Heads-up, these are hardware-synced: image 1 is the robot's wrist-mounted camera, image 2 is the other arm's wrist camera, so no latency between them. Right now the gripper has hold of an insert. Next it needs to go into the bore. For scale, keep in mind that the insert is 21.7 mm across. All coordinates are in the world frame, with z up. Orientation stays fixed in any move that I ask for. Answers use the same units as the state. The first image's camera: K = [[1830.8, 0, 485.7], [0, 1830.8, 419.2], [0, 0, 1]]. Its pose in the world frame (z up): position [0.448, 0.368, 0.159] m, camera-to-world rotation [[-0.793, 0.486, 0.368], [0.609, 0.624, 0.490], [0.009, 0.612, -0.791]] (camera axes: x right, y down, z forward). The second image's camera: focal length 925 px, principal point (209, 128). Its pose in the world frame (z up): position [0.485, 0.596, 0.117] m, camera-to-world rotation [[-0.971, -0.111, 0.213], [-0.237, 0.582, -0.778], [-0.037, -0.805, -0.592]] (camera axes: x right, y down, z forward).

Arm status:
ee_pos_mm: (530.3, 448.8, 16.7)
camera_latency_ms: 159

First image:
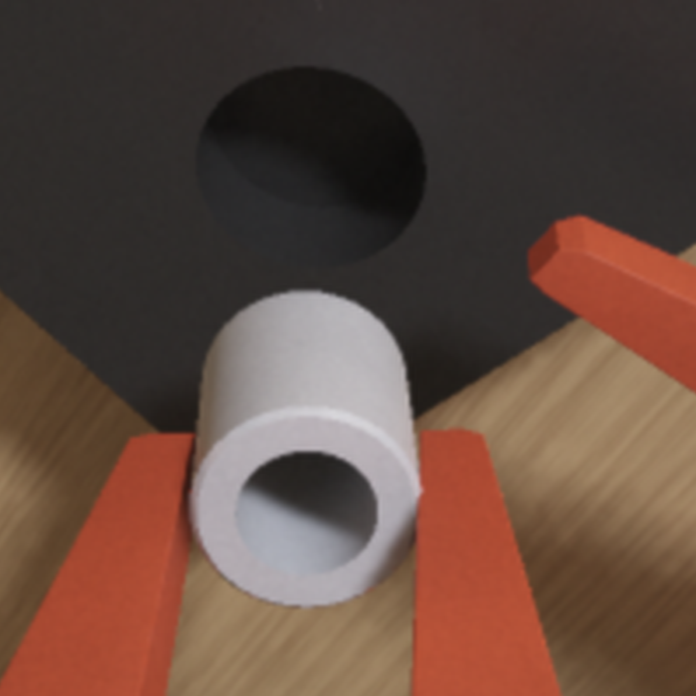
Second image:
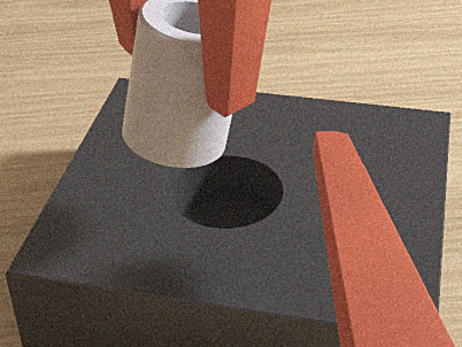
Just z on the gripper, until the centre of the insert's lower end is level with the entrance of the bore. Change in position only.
(0.0, 0.0, -22.1)
